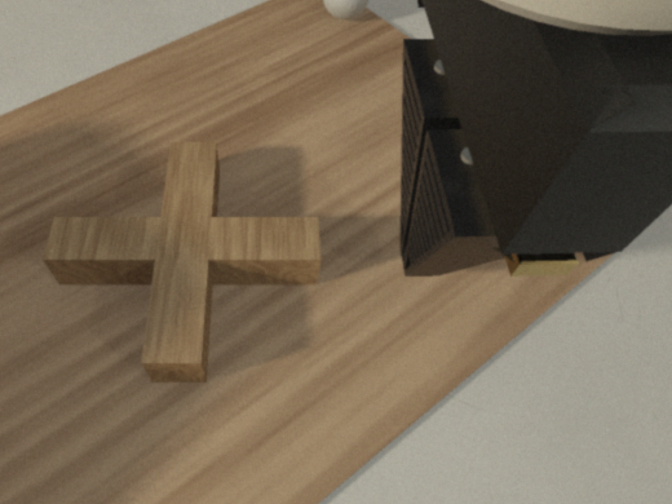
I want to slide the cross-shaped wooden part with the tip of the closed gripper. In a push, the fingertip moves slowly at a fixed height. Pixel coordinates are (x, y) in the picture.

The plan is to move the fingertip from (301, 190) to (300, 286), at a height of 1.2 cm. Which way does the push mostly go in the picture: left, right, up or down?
down

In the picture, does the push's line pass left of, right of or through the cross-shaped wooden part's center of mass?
Right of it

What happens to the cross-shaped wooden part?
It slides, and turns clockwise by about 30° (seen from above).
